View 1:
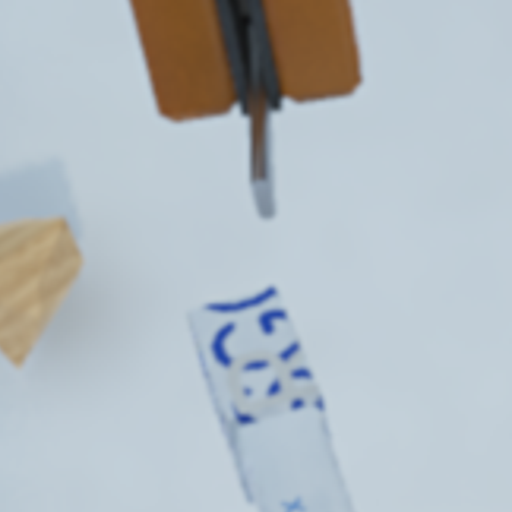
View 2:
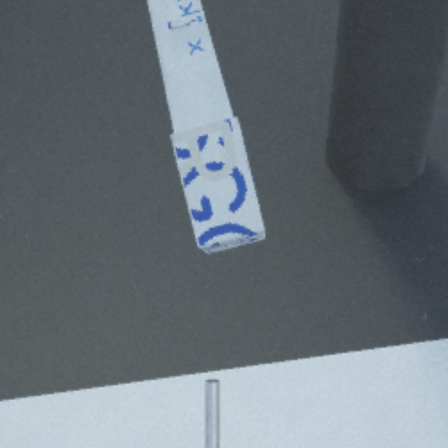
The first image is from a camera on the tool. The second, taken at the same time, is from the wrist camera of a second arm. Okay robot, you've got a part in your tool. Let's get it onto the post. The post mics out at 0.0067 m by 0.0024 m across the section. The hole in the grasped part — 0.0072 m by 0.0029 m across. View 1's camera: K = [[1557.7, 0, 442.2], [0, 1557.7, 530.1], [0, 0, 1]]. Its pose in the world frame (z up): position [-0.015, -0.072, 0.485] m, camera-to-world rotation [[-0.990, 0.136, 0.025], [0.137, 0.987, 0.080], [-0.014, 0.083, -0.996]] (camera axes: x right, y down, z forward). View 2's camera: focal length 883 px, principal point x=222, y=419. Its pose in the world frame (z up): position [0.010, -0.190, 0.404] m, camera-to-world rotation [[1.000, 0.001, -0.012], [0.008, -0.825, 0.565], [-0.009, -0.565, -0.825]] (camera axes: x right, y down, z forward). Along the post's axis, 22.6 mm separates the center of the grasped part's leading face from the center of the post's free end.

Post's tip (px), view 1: x=263, y=200
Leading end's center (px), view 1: x=242, y=341
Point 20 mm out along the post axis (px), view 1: x=267, y=313
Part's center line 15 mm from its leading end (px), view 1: x=276, y=431
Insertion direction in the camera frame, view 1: [-0.09, -0.80, 0.60]
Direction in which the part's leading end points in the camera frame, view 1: [-0.33, -0.74, 0.58]
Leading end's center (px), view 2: x=233, y=243
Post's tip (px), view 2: x=212, y=380
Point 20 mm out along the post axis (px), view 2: x=212, y=259
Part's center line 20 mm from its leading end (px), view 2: x=203, y=123
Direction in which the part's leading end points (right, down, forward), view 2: [0.24, 0.96, 0.11]
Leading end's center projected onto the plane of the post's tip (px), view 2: x=233, y=380
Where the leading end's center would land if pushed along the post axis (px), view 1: x=239, y=212
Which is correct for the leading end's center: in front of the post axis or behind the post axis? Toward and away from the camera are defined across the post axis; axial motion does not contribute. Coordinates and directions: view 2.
Behind
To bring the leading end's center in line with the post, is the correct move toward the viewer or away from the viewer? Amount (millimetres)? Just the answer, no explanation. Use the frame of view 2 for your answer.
1.5 mm toward
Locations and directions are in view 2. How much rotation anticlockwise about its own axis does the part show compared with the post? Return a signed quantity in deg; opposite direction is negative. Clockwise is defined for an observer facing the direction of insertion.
-2.9
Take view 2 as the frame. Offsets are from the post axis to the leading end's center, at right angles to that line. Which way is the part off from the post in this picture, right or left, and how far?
Right, 3.5 mm
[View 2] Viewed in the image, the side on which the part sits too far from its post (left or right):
Right
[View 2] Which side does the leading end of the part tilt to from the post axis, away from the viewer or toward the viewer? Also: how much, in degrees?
0.3° toward
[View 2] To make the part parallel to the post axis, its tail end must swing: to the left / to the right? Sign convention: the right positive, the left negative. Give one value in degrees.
14.0
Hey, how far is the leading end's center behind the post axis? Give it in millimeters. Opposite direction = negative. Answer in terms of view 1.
2.1
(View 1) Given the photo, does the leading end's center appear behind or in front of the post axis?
Behind
